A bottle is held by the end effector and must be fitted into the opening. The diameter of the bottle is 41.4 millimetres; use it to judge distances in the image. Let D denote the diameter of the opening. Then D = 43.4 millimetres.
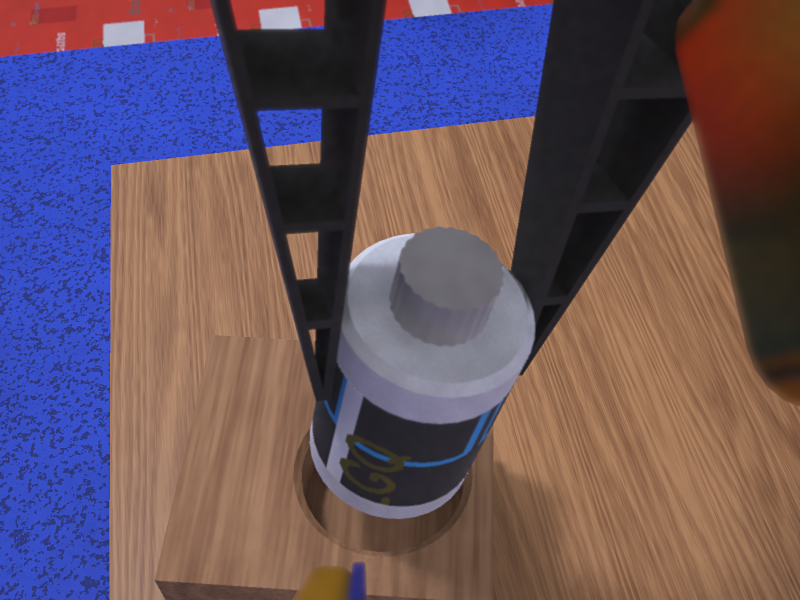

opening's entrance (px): (383, 470)
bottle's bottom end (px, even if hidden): (389, 445)
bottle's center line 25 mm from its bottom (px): (407, 395)
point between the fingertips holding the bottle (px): (417, 376)
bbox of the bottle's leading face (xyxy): [317, 383, 460, 514]
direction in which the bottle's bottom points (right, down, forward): [-0.18, 0.60, 0.78]
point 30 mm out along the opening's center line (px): (383, 412)

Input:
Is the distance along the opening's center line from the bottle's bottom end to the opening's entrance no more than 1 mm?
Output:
no
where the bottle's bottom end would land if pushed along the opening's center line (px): (389, 466)
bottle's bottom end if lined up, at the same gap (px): (383, 449)

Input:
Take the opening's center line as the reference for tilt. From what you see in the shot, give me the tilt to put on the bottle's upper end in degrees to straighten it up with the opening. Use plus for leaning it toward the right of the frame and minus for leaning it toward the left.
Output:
-9°

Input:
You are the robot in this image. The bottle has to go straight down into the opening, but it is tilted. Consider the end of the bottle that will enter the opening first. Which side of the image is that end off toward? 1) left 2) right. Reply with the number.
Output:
1

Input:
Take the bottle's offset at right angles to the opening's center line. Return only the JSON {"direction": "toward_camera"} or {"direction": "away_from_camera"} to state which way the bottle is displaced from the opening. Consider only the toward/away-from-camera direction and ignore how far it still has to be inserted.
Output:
{"direction": "away_from_camera"}

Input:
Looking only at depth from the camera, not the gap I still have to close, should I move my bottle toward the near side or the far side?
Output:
Toward the near side.

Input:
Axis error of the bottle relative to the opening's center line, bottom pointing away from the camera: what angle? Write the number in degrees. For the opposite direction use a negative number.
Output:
0
